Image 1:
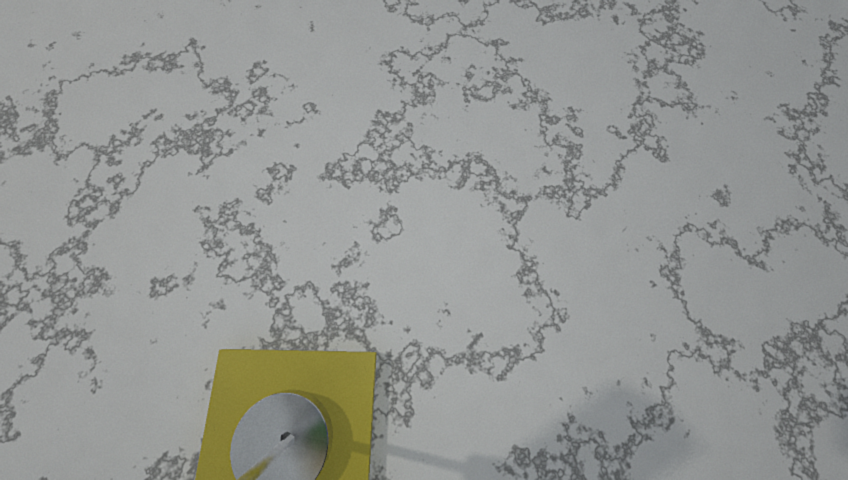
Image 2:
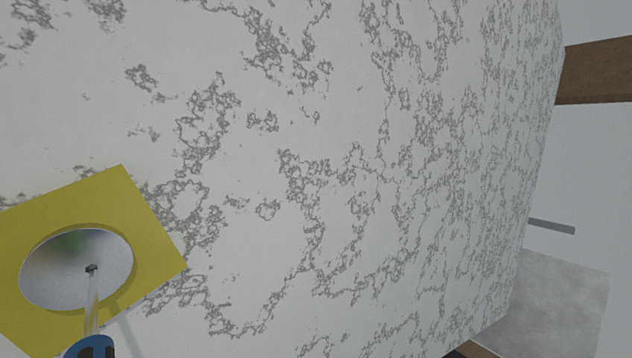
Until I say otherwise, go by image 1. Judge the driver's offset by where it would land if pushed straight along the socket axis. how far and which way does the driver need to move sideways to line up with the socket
2.4 mm left

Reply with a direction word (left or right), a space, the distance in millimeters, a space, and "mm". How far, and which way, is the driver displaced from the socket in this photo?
right 2.4 mm

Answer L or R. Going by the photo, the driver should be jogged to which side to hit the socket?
L
